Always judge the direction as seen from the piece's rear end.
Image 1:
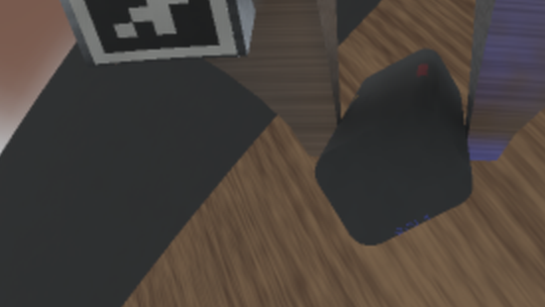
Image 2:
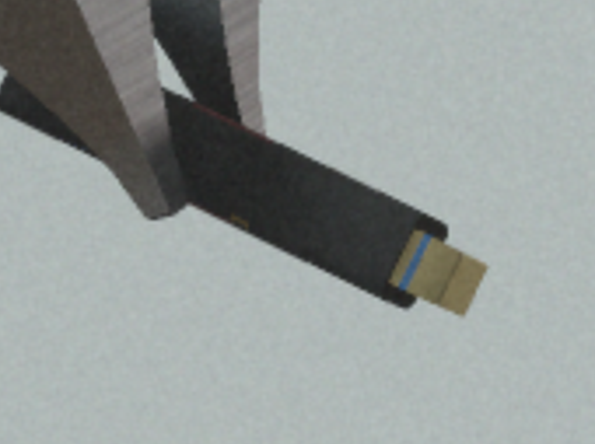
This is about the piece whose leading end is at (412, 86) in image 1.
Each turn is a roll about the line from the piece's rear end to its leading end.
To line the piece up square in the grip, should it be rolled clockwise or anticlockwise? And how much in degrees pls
30° clockwise
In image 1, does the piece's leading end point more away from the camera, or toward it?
Away
